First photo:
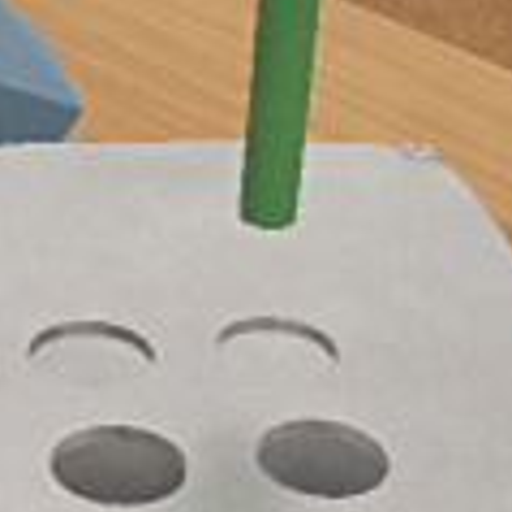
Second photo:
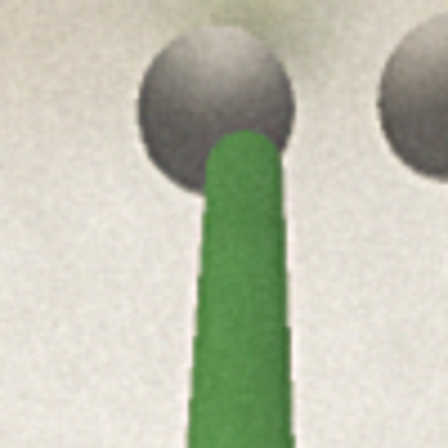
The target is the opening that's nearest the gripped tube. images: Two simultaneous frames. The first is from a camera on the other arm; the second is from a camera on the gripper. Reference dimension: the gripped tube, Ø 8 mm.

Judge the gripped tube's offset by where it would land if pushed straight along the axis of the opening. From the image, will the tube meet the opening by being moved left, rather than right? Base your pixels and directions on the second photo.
Yes
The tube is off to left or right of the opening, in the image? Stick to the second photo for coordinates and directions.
Right
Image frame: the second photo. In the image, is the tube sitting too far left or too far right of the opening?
Right
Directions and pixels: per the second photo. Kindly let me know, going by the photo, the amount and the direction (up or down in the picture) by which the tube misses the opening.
Down, 1.0 mm
